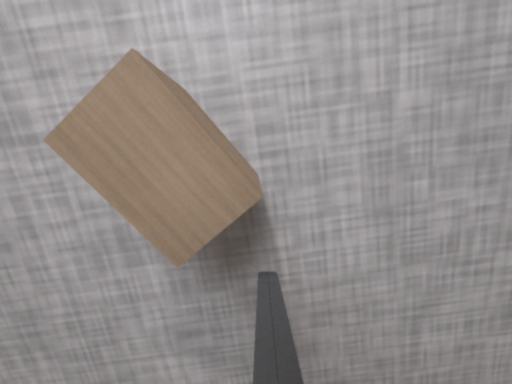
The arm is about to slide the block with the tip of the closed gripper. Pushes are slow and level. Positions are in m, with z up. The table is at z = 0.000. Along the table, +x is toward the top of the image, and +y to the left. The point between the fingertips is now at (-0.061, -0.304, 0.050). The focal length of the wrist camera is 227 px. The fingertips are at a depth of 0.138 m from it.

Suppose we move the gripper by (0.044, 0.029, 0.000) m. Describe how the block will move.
It slides along with almost no turn.

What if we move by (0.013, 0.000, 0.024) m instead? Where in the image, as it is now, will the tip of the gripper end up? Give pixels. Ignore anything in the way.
(271, 279)

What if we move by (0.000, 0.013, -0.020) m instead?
(247, 258)

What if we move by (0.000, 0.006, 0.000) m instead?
(257, 274)

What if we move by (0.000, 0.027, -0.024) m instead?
(226, 255)
